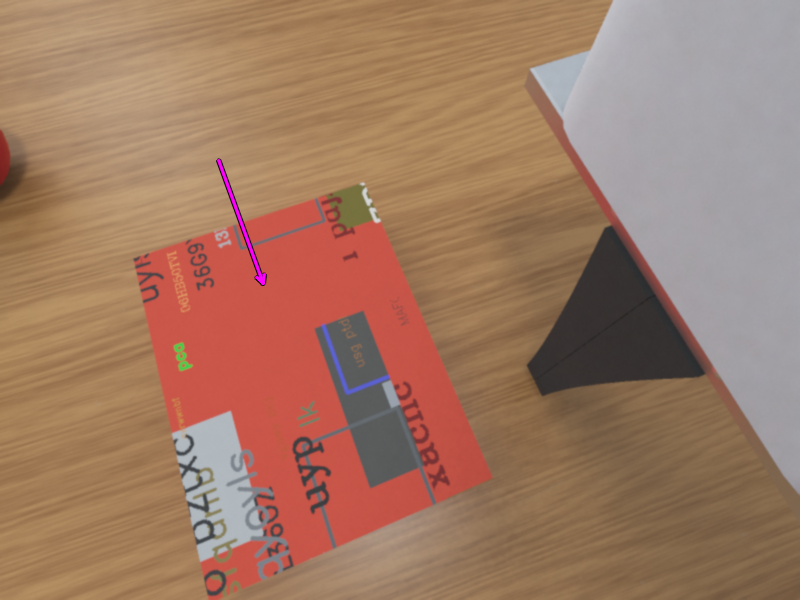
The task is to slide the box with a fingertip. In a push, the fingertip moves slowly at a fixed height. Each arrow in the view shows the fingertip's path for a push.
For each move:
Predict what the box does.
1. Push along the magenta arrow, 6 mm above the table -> It slides along with almost no turn.
